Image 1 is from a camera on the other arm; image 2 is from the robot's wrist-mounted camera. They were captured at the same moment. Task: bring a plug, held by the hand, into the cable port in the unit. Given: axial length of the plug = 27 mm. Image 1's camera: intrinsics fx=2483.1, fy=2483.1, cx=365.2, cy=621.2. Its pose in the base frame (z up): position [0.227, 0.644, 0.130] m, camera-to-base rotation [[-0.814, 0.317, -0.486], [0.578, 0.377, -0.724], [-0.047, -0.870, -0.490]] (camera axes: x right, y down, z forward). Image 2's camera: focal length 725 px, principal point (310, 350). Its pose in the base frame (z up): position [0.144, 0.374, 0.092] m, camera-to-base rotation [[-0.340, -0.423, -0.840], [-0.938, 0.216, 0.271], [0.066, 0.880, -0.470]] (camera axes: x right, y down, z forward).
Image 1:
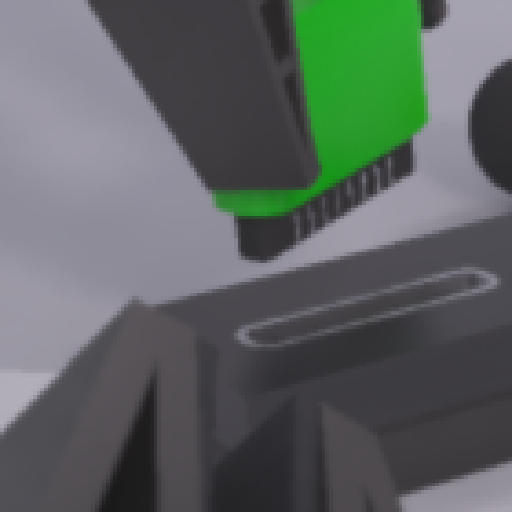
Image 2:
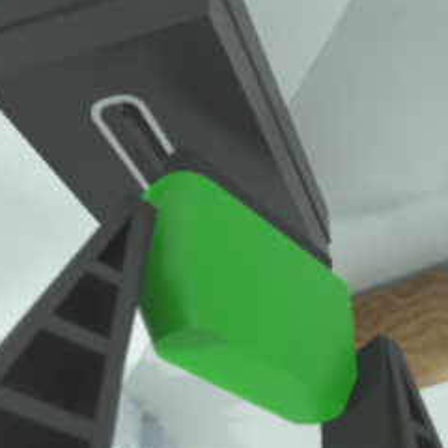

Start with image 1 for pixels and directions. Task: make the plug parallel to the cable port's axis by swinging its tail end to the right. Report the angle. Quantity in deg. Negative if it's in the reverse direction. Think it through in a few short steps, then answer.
Leading end at (330, 212)
20 mm back along its center line: (311, 52)
If it were straight, that would be at (321, 50)
The difference has a component of 9.4 px to the left
At about 8.55 px/mm, that's 9.4 / 8.55 = 1.1 mm
Its tail end leans asin(1.1 / 20) = 3° that way, so its leading end points to the right
Answer: 3
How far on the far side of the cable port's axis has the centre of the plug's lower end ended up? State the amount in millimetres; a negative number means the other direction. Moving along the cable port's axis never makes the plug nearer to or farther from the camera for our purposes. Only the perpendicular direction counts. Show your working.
Image 1: leading end at (330, 212), cable port at (369, 307)
Image 2: leading end at (254, 214), cable port at (167, 183)
Let g be the gap along the axis, d the offset away from image 1's camera, and s the offset to the right in image 1
s ≈ -4.1 mm
In image 1 it looks 11.6 mm out along the axis: 0.93 g + 0.38 d = 11.6
In image 2 it looks 12.3 mm across the axis (right is positive): 1.0 d - 0.05 s = 12.3
Solving: g = 7.5 mm, d = 12.1 mm
Answer: 12.1
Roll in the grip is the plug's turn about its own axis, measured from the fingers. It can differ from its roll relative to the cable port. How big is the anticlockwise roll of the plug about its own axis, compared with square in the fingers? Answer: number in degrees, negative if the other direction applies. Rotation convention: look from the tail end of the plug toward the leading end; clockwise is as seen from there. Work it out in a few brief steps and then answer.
Across its leading end, its midline runs from (314, 209) to (346, 215)
Square in the fingers, that would run from (312, 211) to (348, 214)
So it's rolled about 12° clockwise
Answer: -12
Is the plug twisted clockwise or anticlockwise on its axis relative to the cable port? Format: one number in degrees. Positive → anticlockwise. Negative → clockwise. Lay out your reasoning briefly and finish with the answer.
Across its leading end, its midline runs from (314, 209) to (346, 215)
Matched to the cable port, that would run from (320, 207) to (340, 218)
So it's rolled about 23° anticlockwise
Answer: 23
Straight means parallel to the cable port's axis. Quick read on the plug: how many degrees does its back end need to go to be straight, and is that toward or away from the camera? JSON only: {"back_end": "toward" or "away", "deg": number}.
{"back_end": "away", "deg": 2}
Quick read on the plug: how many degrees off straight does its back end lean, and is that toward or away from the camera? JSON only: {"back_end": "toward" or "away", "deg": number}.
{"back_end": "toward", "deg": 2}
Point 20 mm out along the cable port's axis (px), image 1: (361, 144)
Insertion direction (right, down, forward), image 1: [0.05, 0.87, 0.49]
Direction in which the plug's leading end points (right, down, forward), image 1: [0.10, 0.85, 0.52]
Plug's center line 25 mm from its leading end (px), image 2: (256, 366)
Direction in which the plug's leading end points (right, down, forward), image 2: [-0.05, -0.85, 0.52]
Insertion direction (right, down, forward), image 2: [-0.07, -0.88, 0.47]
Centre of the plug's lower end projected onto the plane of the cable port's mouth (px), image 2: (253, 173)
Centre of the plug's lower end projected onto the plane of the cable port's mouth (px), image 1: (333, 272)
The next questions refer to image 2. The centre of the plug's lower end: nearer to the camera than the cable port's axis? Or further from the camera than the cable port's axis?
Nearer
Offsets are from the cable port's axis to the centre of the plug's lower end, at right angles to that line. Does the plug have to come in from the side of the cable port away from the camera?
No
